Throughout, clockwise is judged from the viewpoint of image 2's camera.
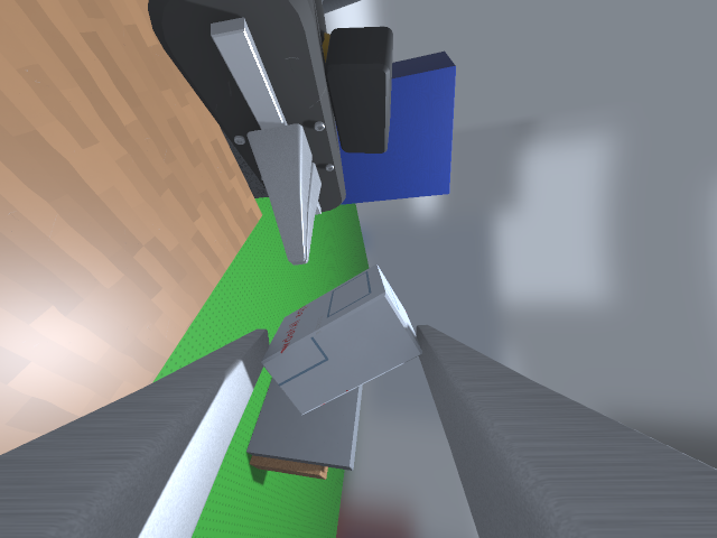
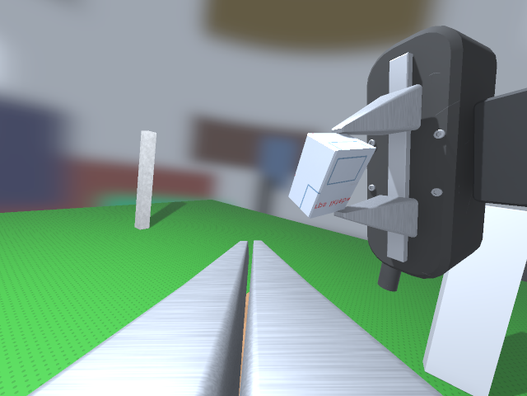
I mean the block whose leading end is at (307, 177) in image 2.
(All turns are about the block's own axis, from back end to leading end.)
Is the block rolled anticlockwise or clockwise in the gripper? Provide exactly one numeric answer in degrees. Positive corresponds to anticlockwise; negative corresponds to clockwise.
-29

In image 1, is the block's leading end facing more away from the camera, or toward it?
away

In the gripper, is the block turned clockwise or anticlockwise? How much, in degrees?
29 degrees clockwise
